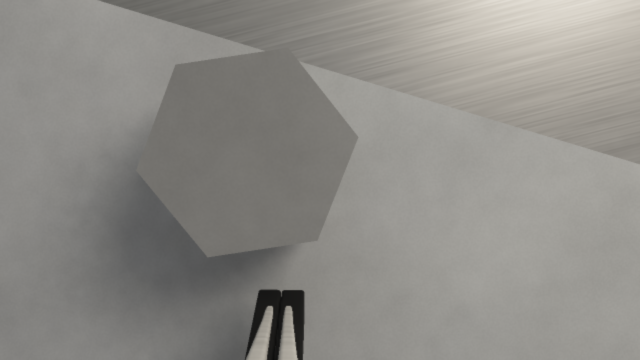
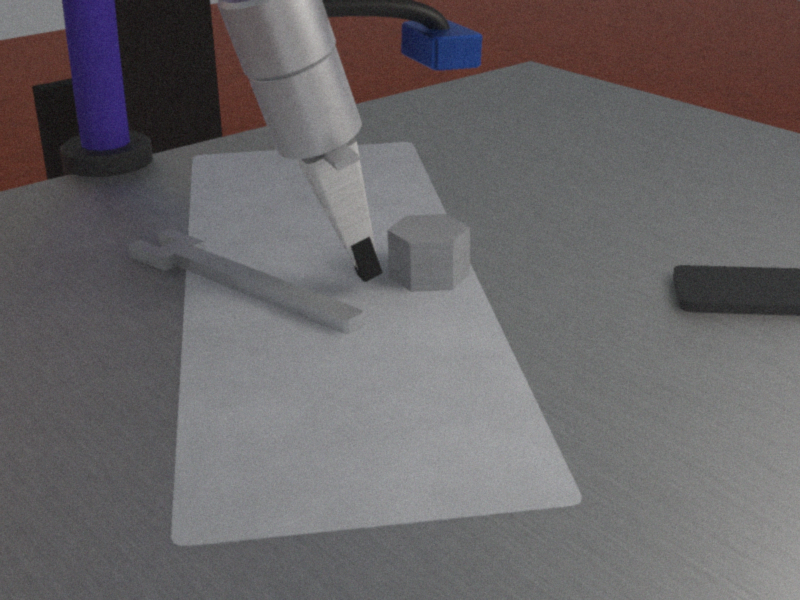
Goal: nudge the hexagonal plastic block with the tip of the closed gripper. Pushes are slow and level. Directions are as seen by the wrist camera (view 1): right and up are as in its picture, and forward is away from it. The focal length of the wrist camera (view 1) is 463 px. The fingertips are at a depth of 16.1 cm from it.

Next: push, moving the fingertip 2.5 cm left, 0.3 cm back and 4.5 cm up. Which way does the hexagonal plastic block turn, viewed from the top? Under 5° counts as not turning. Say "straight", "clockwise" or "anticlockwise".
clockwise

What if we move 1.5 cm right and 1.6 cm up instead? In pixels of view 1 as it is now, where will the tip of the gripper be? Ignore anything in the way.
(325, 263)
